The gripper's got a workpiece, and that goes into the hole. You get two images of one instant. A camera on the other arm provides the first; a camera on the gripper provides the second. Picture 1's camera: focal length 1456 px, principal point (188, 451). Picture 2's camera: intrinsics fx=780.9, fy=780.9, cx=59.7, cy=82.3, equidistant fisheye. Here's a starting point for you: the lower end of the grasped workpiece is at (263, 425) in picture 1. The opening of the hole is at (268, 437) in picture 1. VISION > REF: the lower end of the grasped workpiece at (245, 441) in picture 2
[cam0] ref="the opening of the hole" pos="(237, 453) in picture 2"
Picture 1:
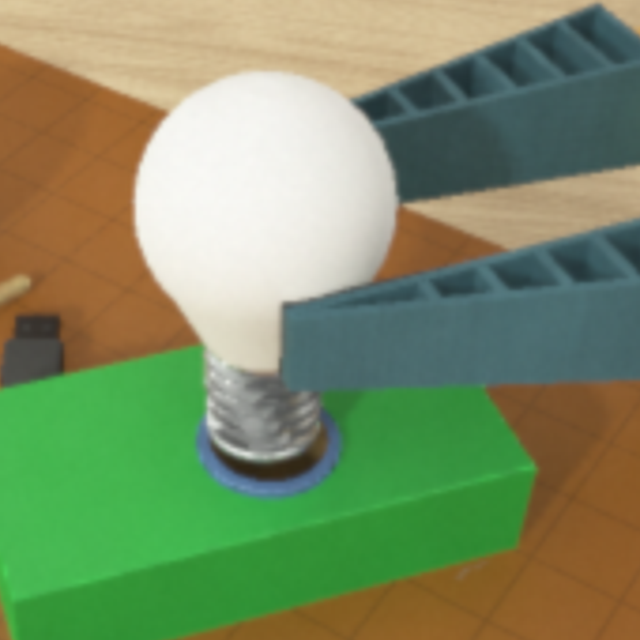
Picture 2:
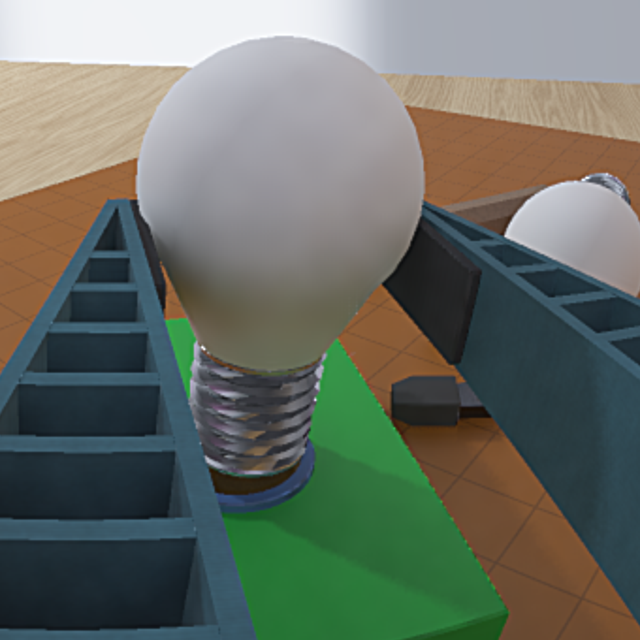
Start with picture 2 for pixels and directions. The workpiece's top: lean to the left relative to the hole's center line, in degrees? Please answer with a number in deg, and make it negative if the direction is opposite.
-5
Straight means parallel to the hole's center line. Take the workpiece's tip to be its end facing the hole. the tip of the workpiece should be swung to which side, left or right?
right
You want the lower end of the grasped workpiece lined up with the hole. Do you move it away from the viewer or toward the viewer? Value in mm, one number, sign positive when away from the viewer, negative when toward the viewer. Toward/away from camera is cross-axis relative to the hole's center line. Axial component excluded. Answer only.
-1
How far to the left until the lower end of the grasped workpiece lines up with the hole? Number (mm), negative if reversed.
2
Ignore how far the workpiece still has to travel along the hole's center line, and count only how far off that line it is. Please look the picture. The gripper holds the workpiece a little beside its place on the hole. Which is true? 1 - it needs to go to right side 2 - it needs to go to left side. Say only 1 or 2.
2
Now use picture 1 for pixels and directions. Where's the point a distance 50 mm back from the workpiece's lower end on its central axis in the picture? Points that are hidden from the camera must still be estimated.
(264, 236)
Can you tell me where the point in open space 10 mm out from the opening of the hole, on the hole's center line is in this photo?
(270, 406)
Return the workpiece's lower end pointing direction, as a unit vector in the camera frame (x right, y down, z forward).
[0.03, 0.75, 0.66]
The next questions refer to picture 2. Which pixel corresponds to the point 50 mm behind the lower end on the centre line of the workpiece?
(276, 218)
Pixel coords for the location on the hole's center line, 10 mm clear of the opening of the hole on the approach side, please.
(238, 415)
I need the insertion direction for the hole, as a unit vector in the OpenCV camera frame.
[0.08, 0.98, 0.20]
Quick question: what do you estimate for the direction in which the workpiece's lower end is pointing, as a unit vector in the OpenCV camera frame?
[-0.02, 0.98, 0.20]
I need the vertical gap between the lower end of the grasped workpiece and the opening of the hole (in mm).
2 mm
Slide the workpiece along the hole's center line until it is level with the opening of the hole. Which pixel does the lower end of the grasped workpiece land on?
(245, 450)
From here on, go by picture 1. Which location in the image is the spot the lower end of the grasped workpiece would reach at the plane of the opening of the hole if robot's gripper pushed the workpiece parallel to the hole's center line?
(263, 432)
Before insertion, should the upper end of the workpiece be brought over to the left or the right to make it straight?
right
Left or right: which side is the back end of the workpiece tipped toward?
Left
